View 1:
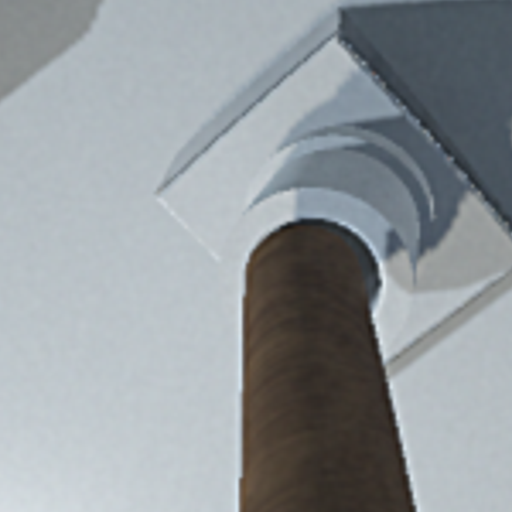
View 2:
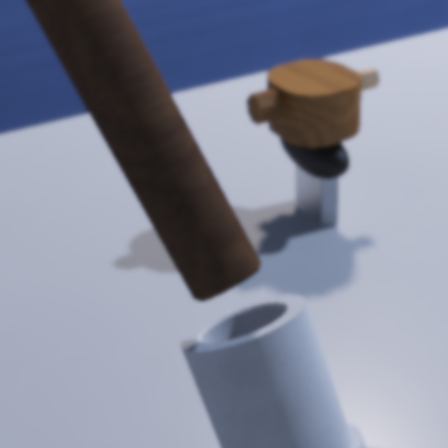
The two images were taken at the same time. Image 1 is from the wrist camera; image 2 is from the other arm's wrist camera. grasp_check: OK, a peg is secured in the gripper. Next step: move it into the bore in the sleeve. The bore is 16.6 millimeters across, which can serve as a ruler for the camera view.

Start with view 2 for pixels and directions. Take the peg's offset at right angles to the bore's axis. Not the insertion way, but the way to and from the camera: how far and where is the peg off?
3.0 mm too close to the camera
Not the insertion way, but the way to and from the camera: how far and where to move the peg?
3.0 mm farther from the camera
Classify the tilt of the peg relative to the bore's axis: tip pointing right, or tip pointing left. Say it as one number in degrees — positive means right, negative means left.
9
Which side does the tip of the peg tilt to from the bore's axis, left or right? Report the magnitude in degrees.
Right, 9°
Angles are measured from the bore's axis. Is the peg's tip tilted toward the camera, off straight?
Yes.
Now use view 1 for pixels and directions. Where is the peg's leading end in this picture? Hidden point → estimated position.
(302,278)
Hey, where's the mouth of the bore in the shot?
(314,282)
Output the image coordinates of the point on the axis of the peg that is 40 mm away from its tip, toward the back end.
(320,448)
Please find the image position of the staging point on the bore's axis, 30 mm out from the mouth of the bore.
(280,367)
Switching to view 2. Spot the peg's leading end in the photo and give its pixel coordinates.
(229,285)
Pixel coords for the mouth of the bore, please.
(242,322)
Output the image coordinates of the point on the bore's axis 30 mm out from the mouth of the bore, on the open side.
(184,164)
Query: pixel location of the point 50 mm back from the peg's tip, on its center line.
(84,20)
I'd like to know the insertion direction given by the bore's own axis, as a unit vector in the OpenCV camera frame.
[0.33, 0.88, 0.34]
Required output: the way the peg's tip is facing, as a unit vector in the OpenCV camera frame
[0.48, 0.85, 0.23]
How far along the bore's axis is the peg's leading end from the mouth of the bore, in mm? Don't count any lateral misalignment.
8.0 mm
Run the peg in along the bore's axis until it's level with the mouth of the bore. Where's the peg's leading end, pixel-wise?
(244,326)
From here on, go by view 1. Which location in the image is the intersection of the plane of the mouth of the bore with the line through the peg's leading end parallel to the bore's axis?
(310,260)
